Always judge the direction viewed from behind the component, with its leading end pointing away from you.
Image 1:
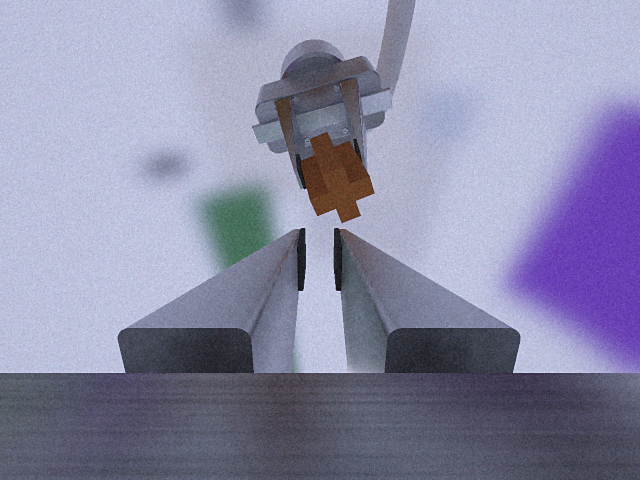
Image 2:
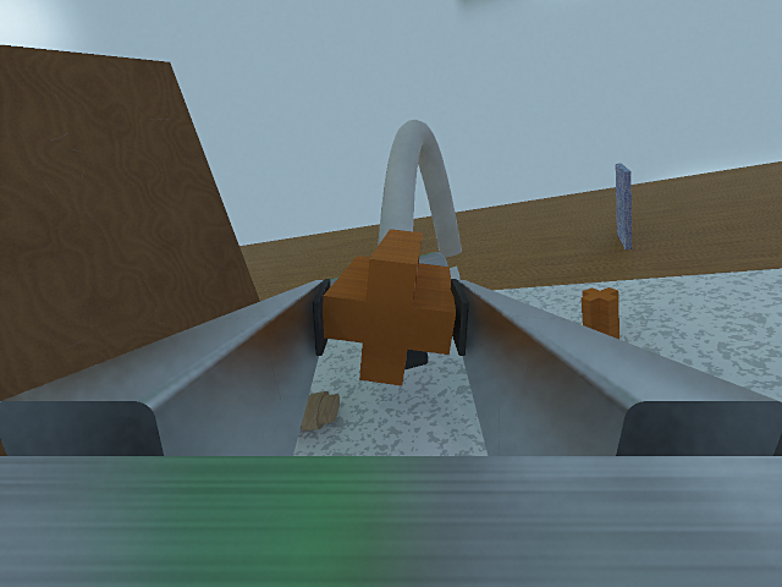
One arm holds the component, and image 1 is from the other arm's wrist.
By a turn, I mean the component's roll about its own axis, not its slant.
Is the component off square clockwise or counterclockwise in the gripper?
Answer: clockwise
